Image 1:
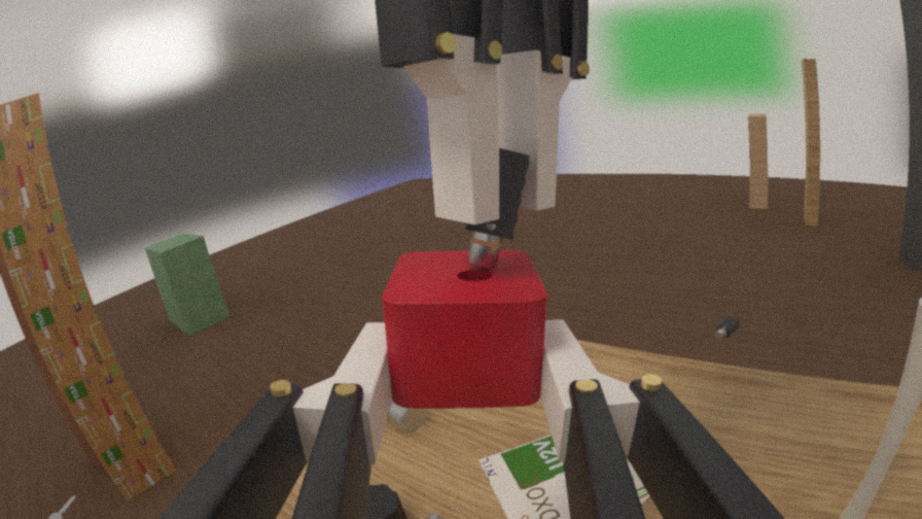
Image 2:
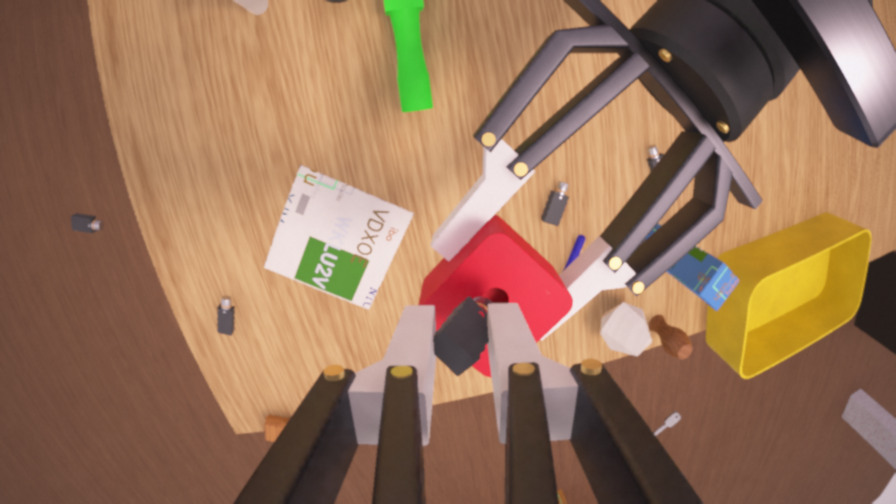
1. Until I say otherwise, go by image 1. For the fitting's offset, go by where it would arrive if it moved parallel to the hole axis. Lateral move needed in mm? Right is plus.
-1.8 mm
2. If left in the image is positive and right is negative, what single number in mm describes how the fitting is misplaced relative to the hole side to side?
-1.8 mm
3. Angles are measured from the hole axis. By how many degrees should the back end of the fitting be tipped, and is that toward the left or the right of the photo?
13°, toward the left.
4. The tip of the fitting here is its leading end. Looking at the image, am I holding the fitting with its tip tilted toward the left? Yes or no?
Yes
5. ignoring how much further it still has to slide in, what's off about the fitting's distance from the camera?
it's too far
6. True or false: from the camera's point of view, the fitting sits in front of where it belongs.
False
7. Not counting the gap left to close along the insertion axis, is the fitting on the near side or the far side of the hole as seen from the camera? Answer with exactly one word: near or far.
far
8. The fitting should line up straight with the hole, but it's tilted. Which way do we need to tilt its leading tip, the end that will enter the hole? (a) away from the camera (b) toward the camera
a
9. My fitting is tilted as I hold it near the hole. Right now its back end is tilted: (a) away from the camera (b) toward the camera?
a
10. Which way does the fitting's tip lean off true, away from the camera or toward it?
Toward
